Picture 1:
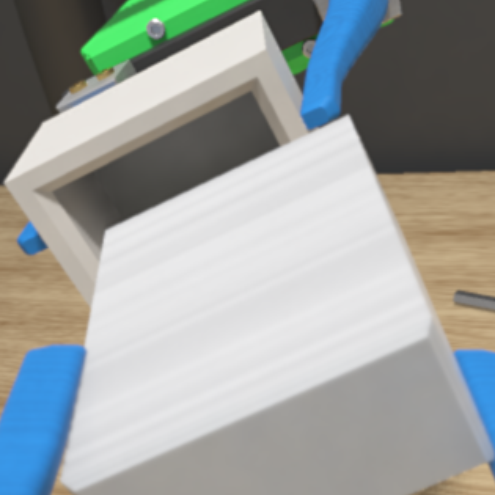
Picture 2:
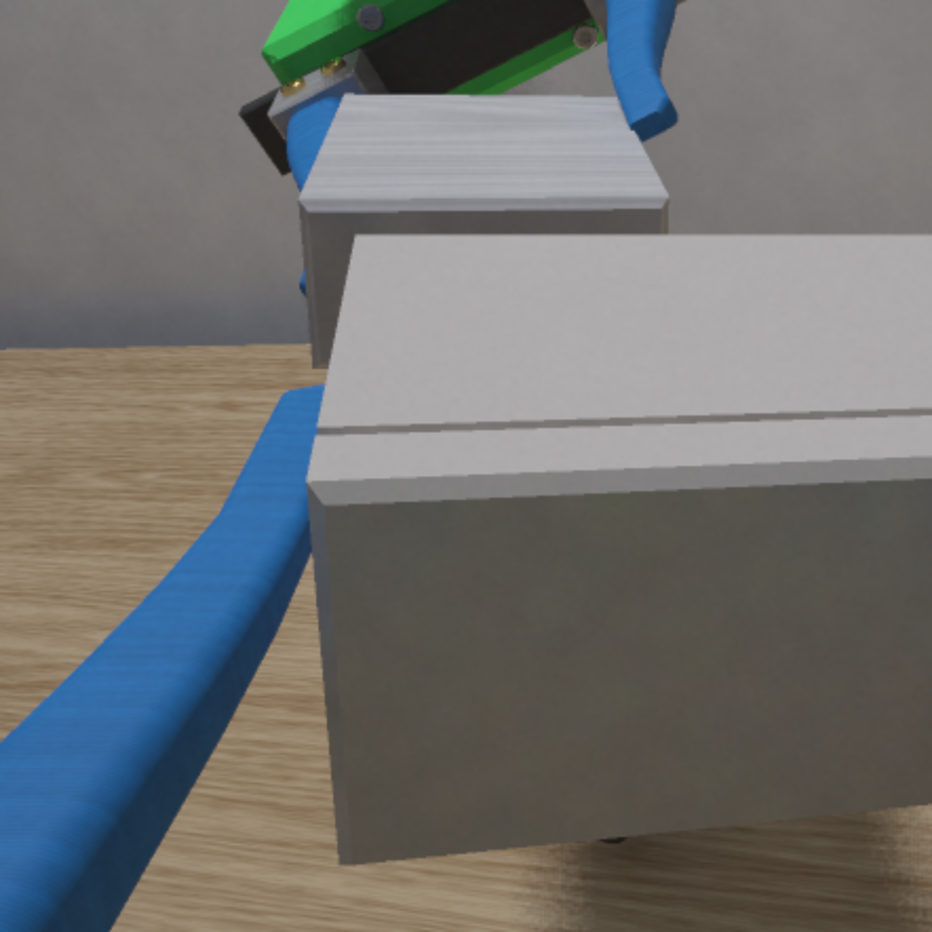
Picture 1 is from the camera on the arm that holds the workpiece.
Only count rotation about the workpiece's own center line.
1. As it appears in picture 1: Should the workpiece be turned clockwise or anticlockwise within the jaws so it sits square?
clockwise

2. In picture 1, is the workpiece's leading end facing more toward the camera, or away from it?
away
